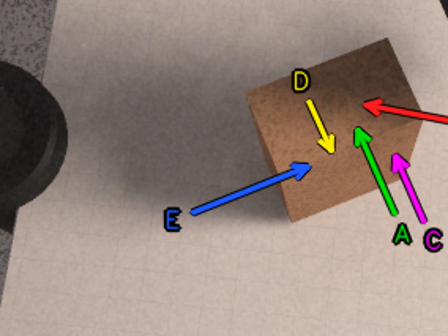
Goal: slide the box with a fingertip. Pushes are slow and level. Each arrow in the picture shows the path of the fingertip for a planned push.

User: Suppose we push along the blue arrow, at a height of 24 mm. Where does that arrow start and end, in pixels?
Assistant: From (193, 212) to (307, 167)

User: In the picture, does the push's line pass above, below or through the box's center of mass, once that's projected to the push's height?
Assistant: Through it

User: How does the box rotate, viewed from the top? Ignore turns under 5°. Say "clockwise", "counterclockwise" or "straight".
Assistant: straight
